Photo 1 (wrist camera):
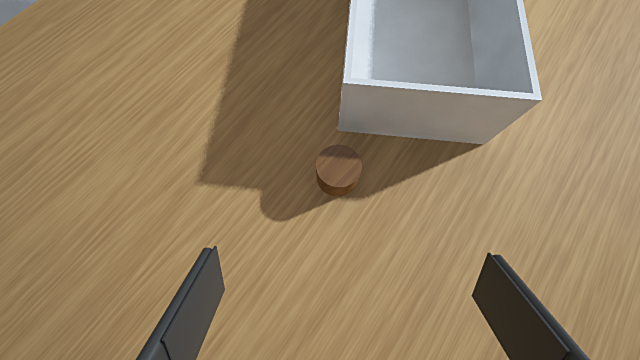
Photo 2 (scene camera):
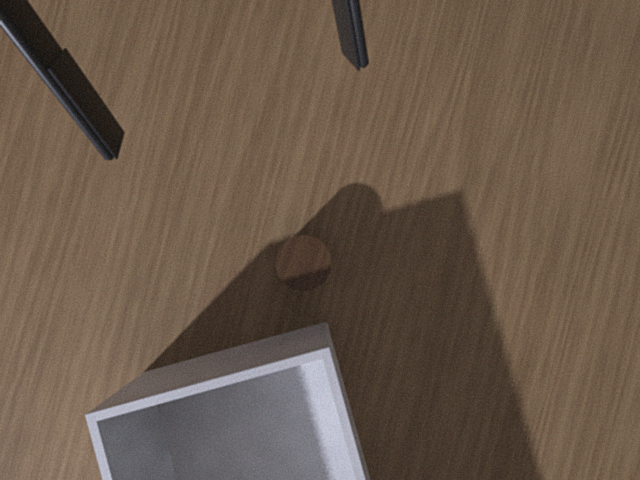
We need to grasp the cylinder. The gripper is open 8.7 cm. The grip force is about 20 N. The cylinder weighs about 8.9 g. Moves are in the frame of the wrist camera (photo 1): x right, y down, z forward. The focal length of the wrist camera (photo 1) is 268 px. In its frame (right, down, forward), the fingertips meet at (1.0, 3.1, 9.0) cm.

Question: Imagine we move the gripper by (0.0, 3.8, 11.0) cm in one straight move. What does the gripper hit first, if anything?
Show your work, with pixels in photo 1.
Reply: Path of the gripper's tip: (349, 271) to (333, 271)
Height above the table: 8.5 cm to -3.2 cm
After 7.9 cm, a finger hits the table at (265, 281).
Answer: The table
